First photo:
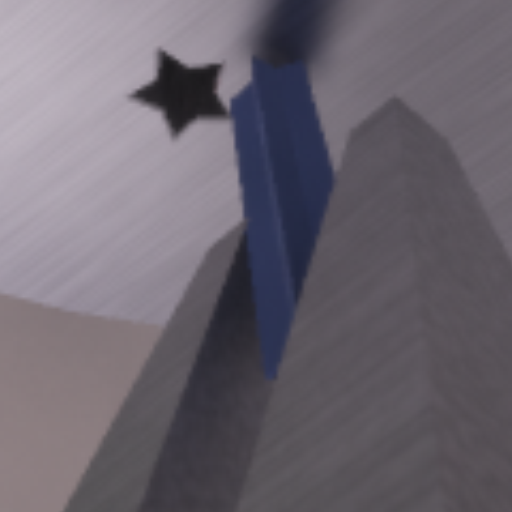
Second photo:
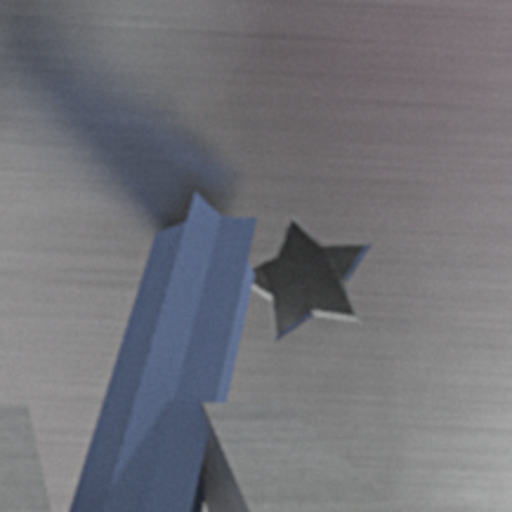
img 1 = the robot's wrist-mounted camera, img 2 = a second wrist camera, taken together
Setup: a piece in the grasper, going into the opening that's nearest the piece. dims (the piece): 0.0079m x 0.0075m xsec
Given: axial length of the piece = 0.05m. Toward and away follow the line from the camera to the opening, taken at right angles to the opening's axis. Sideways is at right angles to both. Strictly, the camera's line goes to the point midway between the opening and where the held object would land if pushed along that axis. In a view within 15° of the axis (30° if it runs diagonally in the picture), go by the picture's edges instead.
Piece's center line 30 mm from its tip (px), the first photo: (301, 229)
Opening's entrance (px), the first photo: (183, 94)
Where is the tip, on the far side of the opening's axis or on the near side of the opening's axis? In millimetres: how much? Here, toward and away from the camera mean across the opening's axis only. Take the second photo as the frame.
Near side, 7.3 mm
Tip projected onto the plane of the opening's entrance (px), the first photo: (274, 77)
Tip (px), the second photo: (211, 239)
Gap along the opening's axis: 2.2 mm
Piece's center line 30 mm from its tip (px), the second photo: (148, 475)
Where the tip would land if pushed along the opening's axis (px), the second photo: (206, 226)
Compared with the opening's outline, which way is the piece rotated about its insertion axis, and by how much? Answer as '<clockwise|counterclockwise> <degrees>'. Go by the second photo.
counterclockwise 4
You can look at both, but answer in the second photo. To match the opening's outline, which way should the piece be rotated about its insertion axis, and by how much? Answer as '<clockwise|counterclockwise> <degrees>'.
clockwise 4
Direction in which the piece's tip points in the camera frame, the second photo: [0.29, -0.35, 0.89]
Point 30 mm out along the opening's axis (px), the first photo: (133, 314)
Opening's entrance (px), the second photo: (306, 280)
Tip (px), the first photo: (272, 91)
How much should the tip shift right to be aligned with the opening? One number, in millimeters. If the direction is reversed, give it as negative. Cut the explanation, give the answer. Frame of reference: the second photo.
5.5
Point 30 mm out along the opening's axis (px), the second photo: (405, 503)
